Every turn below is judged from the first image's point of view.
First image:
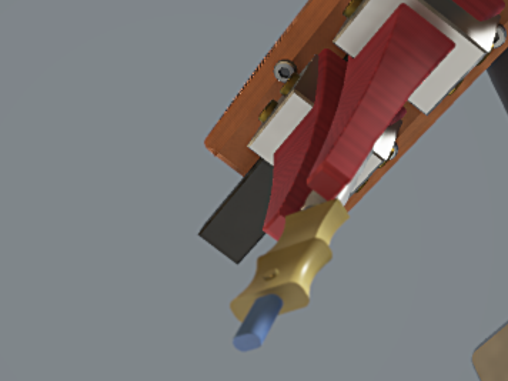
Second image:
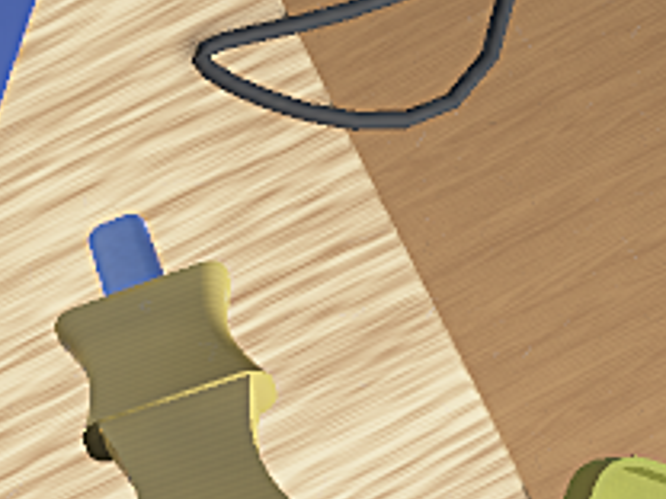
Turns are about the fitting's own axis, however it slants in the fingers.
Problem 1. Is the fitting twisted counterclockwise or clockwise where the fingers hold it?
Clockwise
